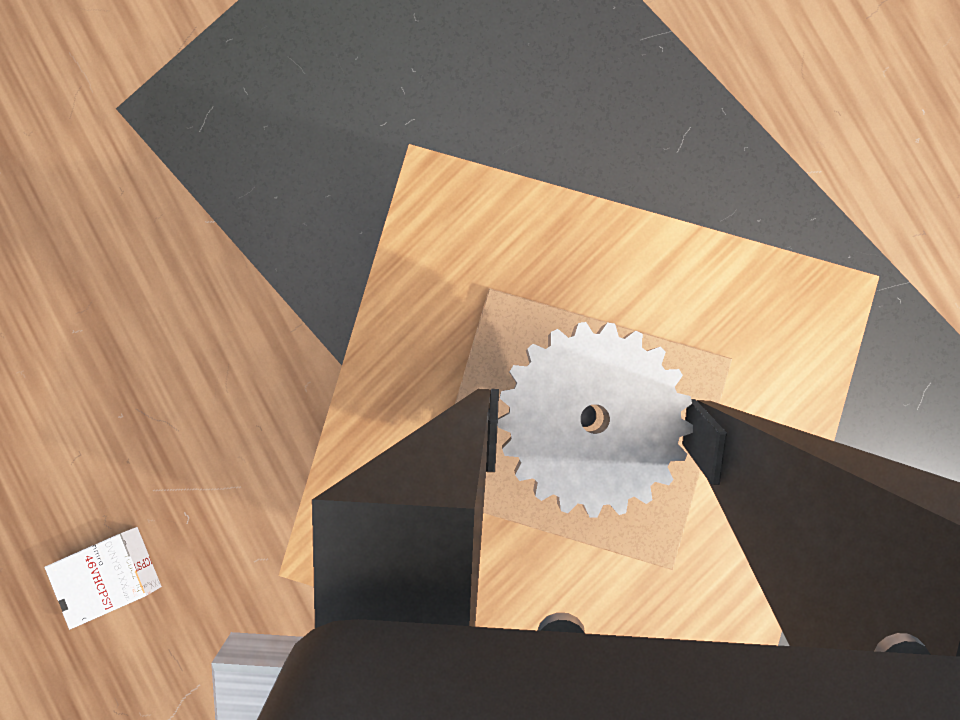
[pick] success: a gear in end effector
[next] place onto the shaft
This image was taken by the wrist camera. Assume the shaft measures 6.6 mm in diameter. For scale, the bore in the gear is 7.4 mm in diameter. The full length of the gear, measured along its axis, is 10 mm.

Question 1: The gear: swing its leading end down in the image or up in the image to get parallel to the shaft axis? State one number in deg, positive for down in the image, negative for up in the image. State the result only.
0

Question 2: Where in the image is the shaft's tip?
[584, 415]

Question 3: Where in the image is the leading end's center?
[589, 417]

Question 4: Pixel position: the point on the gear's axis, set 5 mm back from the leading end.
[592, 418]

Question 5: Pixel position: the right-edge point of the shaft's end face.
[596, 415]

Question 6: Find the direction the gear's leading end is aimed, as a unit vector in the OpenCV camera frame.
[0.03, 0.04, 1.00]

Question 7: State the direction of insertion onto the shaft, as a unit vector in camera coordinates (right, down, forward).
[0.03, 0.04, 1.00]

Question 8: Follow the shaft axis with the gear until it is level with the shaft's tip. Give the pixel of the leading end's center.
[584, 415]

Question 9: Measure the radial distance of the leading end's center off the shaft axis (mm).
0 mm
